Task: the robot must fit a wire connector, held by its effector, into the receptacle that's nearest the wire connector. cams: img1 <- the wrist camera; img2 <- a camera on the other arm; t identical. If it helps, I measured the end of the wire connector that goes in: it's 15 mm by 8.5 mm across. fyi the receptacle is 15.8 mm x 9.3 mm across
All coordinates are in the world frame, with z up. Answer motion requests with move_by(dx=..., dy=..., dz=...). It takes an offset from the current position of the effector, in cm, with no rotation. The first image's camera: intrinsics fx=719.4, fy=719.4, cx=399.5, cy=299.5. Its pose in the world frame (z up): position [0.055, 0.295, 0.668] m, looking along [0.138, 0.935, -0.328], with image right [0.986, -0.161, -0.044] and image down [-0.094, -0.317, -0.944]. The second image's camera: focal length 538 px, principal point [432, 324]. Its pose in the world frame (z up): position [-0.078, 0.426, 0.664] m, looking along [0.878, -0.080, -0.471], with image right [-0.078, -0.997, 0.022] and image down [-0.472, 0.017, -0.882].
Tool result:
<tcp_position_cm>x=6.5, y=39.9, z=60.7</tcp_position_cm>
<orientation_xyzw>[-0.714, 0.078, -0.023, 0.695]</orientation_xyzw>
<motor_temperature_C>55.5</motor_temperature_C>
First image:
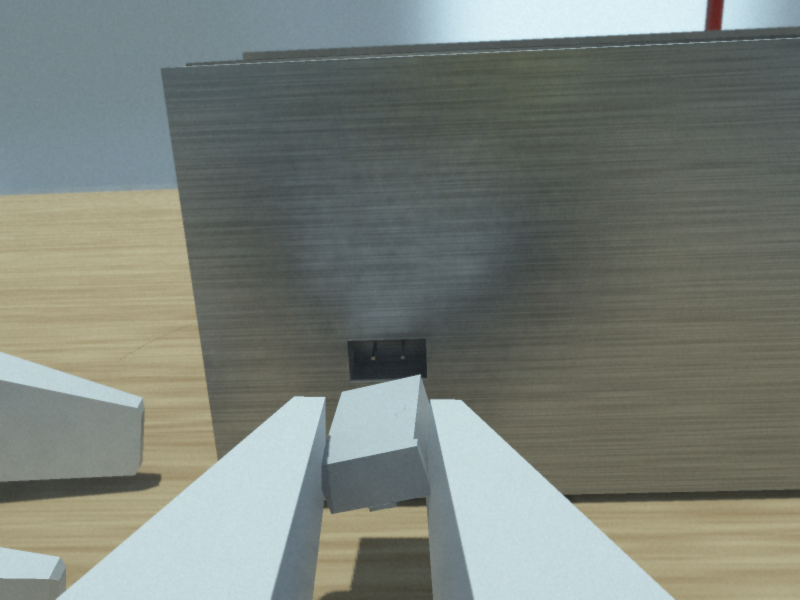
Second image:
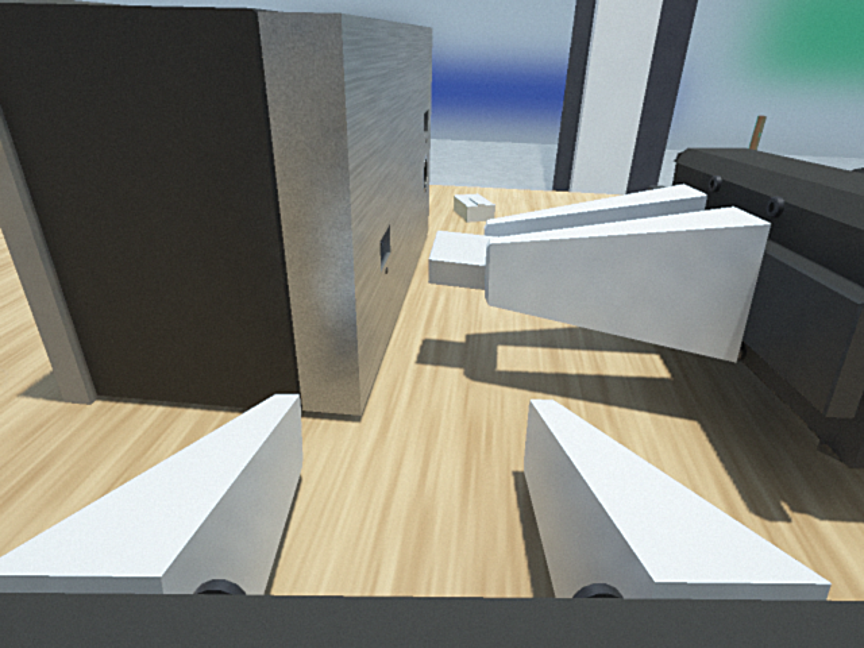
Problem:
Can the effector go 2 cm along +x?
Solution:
move_by(dx=2.0, dy=0.0, dz=0.0)
